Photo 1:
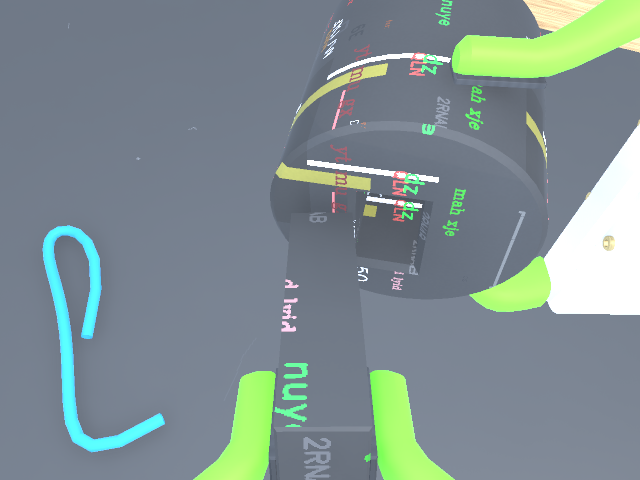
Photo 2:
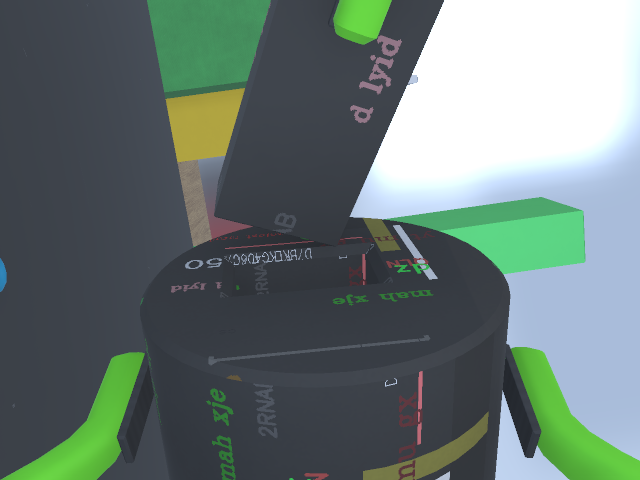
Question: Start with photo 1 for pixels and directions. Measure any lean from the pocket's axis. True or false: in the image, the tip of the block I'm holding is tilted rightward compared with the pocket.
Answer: False

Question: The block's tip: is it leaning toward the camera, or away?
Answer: away

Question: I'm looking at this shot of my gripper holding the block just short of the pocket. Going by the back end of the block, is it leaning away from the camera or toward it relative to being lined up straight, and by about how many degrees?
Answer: Toward the camera, 22.5°

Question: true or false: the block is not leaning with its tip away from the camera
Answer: false

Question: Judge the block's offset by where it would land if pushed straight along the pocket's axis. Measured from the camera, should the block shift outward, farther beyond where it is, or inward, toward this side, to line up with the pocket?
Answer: Inward

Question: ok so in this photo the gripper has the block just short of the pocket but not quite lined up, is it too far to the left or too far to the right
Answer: too far to the left

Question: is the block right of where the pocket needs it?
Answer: no
